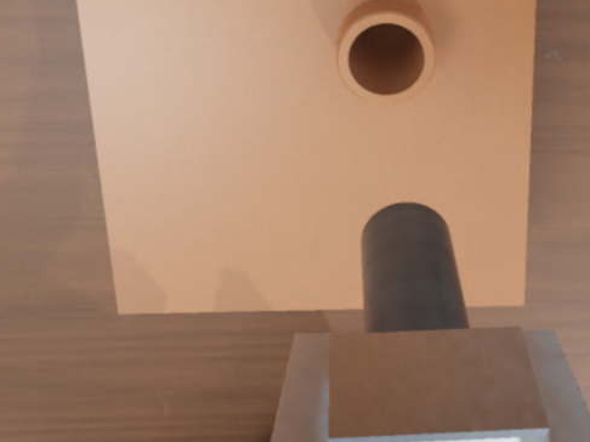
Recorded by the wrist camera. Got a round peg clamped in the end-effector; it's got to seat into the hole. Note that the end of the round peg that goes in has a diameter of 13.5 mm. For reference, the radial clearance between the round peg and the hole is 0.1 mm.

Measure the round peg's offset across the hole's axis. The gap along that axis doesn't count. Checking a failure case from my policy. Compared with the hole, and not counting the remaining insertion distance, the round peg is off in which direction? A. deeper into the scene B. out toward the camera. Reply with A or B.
A
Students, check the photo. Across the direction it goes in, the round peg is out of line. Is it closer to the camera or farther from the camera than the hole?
Farther
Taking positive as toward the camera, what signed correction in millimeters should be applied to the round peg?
+15.9 mm
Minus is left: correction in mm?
-0.9 mm
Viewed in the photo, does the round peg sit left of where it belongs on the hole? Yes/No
No
